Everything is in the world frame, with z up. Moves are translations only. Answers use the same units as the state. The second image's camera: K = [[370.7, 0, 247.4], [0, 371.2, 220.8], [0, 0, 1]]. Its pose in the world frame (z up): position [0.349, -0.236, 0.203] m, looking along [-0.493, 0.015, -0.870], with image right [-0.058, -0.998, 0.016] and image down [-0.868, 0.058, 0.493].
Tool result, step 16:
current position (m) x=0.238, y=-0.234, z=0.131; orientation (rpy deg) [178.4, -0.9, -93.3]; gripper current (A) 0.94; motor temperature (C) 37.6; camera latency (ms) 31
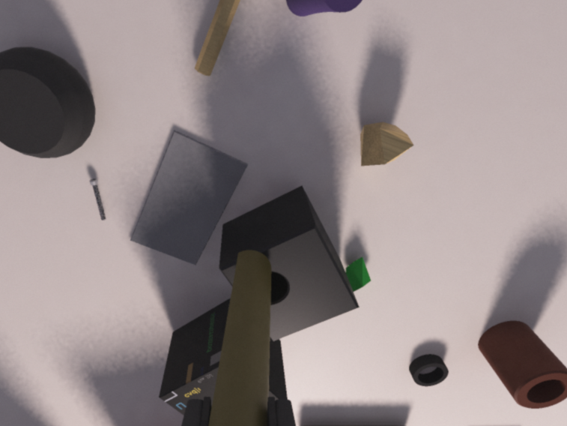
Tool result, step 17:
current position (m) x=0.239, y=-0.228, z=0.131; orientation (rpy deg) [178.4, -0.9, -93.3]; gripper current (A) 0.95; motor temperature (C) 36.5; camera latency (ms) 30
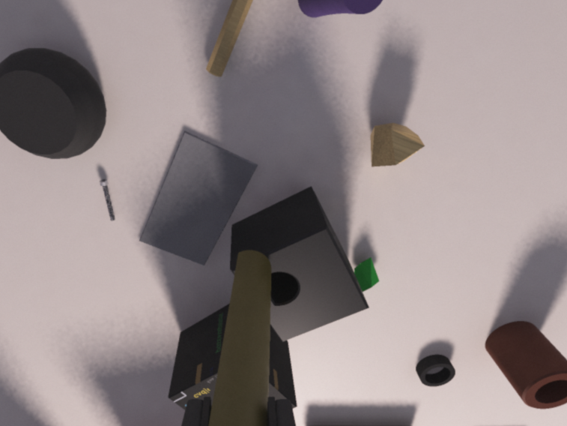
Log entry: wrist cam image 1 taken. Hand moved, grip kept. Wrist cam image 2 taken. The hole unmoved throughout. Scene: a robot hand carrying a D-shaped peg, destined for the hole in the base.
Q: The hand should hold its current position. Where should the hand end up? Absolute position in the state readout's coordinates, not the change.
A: x=0.239, y=-0.228, z=0.131

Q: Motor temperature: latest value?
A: 36.5 C

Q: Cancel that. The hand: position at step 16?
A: x=0.238, y=-0.234, z=0.131
